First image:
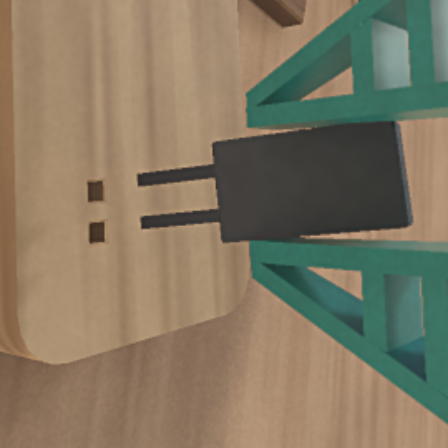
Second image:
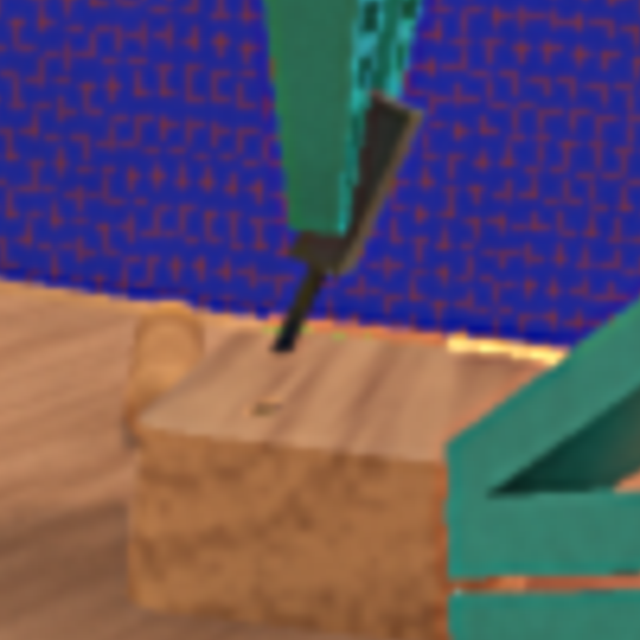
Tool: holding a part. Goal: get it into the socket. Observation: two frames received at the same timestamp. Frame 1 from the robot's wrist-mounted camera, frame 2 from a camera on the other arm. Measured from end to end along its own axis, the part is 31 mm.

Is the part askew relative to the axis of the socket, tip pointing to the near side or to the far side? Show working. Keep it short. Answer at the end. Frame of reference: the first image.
If it were straight, the part would be seen about 44° from end-on
It's seen about 63° from end-on
Its tail end leans 63 - 44 = 19° to the far side, so its tip points to the near side
=> Near side
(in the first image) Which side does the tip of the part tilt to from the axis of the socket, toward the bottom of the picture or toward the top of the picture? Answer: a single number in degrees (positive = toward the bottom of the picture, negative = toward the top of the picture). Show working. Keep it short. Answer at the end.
Tip at (141, 201)
30 mm back along its center line: (397, 172)
If it were straight, that would be at (370, 200)
The difference has a component of 30.5 px toward the top of the picture
At about 10.26 px/mm, that's 30.5 / 10.26 = 3.0 mm
Its tail end leans asin(3.0 / 30) = 6° that way, so its tip points toward the bottom of the picture
=> 6
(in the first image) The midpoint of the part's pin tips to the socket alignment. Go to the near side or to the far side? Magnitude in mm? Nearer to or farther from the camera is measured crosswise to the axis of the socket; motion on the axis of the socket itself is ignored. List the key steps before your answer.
The first image: tip at (141, 201), socket at (97, 212)
The second image: tip at (281, 350), socket at (263, 407)
Let g be the gap along the axis, d the offset away from the first image's camera, and s the offset downward in the first image
s ≈ -1.3 mm
In the first image it looks 5.2 mm out along the axis: 0.65 g + 0.76 d + 0.01 s = 5.2
In the second image it looks 6.5 mm out along the axis: 0.98 g - 0.05 d - 0.21 s = 6.5
Solving: g = 6.4 mm, d = 1.4 mm
=> 1.4 mm to the near side
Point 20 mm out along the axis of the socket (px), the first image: (222, 213)
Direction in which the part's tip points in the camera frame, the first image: [-0.93, 0.14, 0.35]
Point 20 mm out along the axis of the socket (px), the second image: (276, 231)
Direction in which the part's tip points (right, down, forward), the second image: [-0.41, 0.90, 0.15]
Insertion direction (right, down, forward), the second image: [-0.08, 0.98, 0.18]
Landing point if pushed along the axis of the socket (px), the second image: (277, 406)
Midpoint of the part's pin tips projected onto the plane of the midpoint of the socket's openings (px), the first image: (106, 201)
